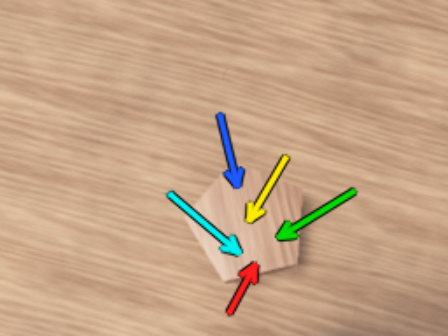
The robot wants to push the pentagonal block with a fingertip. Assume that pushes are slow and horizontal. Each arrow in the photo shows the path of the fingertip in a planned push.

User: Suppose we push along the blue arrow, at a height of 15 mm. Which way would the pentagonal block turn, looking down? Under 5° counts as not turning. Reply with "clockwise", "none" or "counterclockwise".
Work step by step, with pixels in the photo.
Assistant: The push goes from (220, 115) to (237, 185).
In the photo, it goes mostly down.
The center of mass is at (248, 227).
The push's line passes through the center of mass.
Pushing down, through the center of mass, slides it with almost no turn.
Answer: none
